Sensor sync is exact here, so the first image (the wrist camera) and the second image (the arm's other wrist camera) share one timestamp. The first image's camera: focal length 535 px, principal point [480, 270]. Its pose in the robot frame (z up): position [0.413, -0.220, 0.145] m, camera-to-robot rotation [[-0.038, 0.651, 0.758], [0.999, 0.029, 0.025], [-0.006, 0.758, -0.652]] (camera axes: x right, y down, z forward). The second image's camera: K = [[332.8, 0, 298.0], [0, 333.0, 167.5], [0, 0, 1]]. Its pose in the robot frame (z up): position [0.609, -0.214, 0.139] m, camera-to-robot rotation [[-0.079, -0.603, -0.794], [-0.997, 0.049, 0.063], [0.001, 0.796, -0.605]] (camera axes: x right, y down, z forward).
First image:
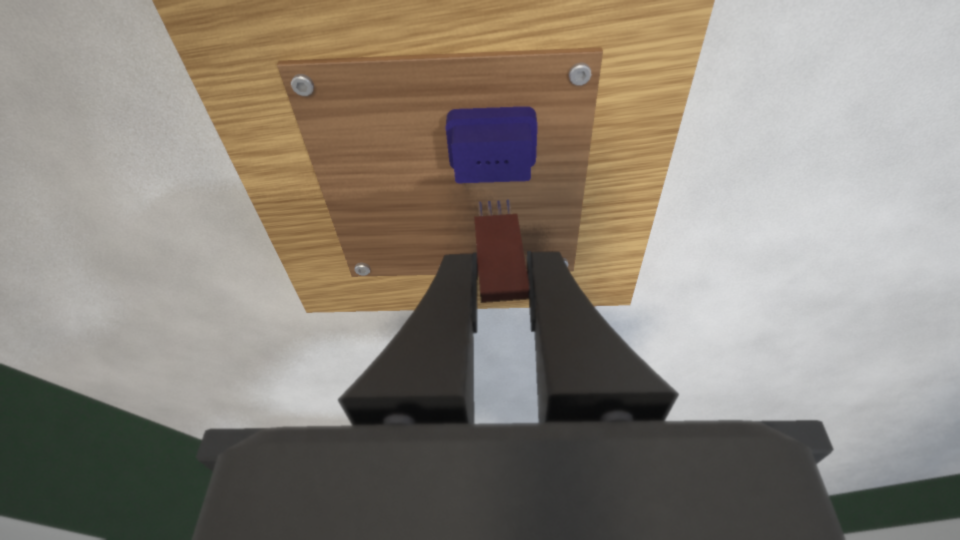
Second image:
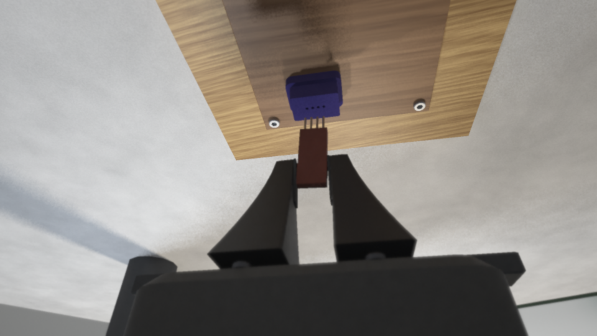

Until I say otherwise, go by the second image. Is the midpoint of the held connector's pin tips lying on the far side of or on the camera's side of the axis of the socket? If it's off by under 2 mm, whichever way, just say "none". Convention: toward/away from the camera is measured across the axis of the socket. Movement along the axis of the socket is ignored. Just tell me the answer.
Camera's side
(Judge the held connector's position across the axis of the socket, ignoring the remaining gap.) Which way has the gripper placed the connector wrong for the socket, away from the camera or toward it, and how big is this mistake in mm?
Toward the camera, 4.6 mm.
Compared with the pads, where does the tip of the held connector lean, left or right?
Right
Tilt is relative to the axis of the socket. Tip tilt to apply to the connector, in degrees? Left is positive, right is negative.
+3°
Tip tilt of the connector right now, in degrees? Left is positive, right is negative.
-3°
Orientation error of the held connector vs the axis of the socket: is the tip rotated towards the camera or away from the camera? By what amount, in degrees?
3° towards
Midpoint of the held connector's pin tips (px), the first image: [493, 202]
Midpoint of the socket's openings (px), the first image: [492, 162]
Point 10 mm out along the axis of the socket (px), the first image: [492, 186]
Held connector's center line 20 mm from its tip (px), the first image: [500, 254]
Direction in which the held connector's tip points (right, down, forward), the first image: [-0.06, -0.72, 0.69]
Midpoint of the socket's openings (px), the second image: [315, 107]
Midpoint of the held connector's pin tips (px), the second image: [314, 117]
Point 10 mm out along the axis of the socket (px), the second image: [316, 123]
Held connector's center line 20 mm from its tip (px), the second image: [312, 155]
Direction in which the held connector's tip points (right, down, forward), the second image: [0.06, -0.83, 0.56]
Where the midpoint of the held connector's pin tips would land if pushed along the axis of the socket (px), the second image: [313, 100]
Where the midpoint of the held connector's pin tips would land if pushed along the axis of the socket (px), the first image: [493, 175]
